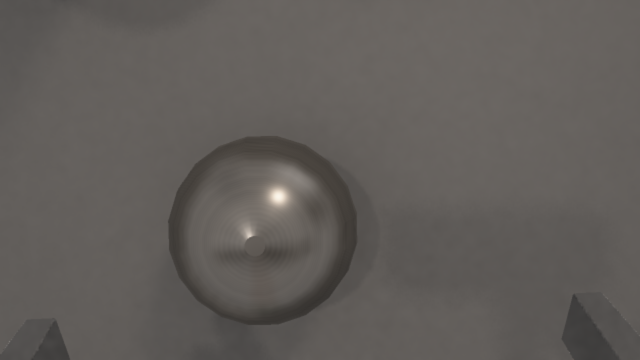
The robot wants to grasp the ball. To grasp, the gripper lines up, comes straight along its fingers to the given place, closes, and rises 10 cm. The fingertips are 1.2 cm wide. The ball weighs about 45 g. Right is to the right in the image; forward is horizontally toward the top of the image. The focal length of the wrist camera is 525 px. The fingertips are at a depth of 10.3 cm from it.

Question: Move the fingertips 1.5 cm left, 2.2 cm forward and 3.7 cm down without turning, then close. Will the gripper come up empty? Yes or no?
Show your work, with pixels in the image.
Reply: Open fingertips: (69, 209) and (444, 193)
Their height above the table: 3.6 cm
Way in: clear.
The fingers overlap it by 2.0 cm from their tips.
Width at the pads: 4.9 cm
Once gripped, the pads press on it about 15° from head-on.
Weight: about 45 g
Center of mass: (264, 228)
The pads can hold that.
Answer: No

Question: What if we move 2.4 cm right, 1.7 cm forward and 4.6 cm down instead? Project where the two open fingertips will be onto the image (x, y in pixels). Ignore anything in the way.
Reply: (224, 221) and (573, 205)
